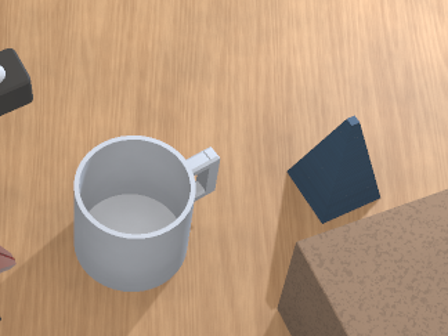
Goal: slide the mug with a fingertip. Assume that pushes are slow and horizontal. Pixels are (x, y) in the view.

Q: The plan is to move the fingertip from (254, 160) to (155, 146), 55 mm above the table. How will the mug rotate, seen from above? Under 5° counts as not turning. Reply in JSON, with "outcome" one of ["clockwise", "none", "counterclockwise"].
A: {"outcome": "counterclockwise"}
